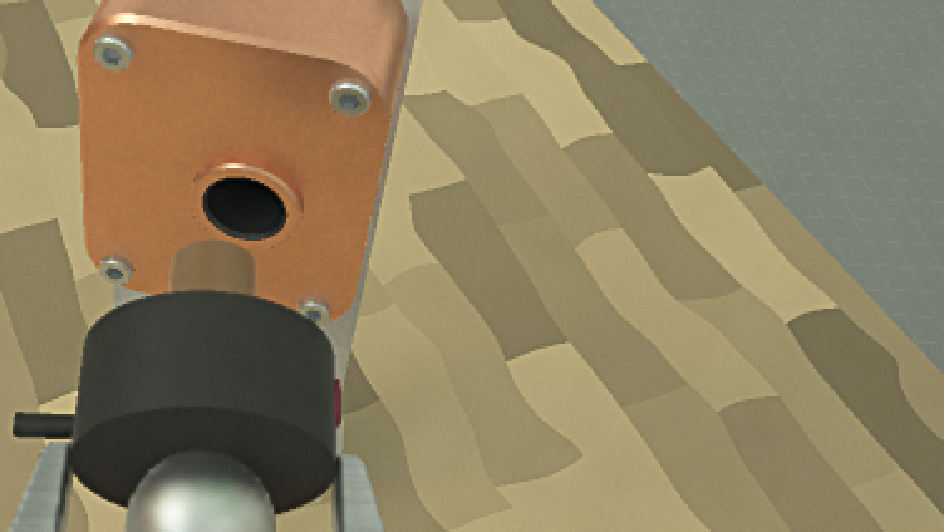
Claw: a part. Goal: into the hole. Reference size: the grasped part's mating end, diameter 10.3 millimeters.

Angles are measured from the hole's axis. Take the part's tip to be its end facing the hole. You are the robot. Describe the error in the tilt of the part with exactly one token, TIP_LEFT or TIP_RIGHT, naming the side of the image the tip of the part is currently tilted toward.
TIP_LEFT

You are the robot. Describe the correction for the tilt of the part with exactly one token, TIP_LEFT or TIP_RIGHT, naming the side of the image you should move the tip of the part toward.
TIP_RIGHT

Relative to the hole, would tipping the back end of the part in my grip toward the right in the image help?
No

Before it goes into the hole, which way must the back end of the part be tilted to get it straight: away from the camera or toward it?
The back end must be tilted 7° toward the camera.

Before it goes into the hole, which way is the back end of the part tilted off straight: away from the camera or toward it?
The back end is tilted 7° away from the camera.

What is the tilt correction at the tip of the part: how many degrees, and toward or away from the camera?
7° away from the camera

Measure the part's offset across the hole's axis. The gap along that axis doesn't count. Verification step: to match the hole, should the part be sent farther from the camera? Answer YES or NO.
YES
